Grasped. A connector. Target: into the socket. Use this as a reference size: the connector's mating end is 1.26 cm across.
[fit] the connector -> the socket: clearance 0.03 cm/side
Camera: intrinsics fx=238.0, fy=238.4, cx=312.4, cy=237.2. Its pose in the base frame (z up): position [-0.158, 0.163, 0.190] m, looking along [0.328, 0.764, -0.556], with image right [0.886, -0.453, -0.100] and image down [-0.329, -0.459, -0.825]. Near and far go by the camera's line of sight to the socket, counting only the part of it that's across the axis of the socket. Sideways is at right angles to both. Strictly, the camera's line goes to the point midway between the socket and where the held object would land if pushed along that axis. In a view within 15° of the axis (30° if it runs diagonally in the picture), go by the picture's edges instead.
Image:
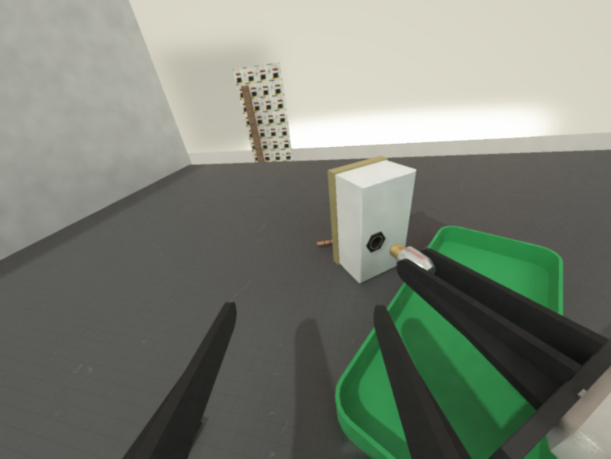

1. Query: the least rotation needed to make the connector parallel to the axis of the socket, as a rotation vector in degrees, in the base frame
[0, 0, 0]
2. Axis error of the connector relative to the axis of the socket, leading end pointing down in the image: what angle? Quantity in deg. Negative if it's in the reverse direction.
0
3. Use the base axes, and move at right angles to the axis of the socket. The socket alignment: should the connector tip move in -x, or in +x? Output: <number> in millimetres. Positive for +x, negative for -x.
-0.1
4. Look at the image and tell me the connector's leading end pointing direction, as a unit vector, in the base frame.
[0.00, 1.00, 0.00]
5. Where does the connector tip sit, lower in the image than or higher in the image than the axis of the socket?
Higher
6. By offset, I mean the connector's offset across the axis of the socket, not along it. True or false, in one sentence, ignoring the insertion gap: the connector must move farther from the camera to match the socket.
True, it must move farther from the camera.
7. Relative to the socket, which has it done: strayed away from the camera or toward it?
toward
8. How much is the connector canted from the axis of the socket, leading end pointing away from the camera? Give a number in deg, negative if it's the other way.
0
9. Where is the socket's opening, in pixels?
[376, 242]
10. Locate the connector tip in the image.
[393, 248]
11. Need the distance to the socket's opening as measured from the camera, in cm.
24.2 cm
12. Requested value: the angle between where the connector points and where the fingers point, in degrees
0°
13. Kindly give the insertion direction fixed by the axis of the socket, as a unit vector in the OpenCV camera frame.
[-0.45, -0.46, 0.76]
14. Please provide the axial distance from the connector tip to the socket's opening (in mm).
22.5 mm
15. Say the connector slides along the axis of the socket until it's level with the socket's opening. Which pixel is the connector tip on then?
[376, 236]
